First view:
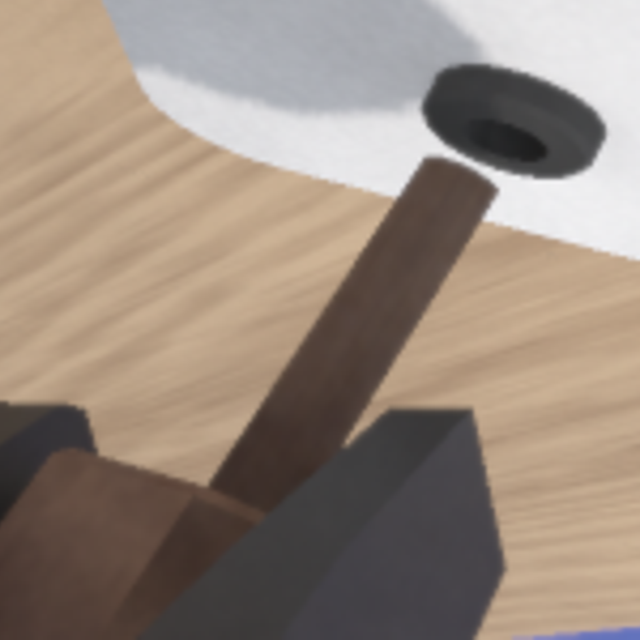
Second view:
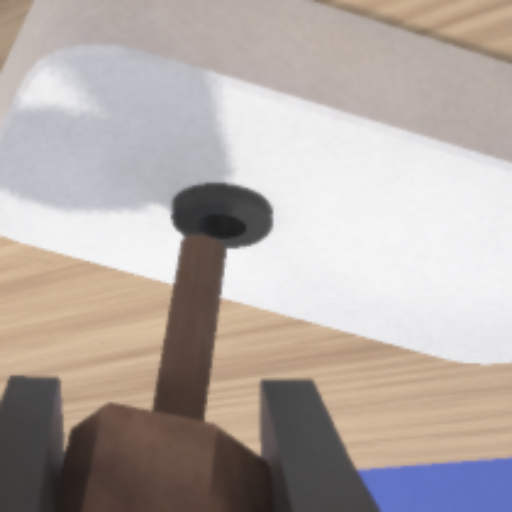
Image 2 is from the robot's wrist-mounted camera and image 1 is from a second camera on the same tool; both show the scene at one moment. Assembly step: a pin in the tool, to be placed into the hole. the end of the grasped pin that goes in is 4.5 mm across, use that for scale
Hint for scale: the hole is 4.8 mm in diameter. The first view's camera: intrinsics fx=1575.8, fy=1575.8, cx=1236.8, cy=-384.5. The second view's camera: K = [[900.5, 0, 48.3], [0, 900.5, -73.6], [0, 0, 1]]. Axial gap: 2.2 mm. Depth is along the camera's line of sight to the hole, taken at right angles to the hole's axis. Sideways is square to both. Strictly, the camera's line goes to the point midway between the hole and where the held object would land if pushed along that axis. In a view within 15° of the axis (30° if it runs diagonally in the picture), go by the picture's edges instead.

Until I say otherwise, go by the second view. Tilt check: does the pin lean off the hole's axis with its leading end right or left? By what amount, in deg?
Right, 7°
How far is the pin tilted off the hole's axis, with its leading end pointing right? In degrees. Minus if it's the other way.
7
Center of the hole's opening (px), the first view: (505, 140)
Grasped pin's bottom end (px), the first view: (461, 176)
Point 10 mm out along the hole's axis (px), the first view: (415, 320)
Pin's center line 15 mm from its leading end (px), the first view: (279, 460)
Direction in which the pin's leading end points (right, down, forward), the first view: [0.26, -0.69, 0.68]
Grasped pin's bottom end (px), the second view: (203, 246)
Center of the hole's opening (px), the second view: (221, 226)
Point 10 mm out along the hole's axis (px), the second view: (221, 329)
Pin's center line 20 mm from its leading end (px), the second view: (169, 473)
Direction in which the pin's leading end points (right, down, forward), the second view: [0.26, -0.69, 0.68]
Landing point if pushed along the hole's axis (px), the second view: (204, 226)
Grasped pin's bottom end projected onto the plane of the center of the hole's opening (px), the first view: (479, 139)
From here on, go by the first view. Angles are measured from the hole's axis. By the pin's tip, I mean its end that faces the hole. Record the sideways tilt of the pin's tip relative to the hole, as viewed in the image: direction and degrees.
Right, 6°
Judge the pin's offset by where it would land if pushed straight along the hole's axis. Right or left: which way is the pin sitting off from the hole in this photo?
left
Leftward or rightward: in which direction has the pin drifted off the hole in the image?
Leftward
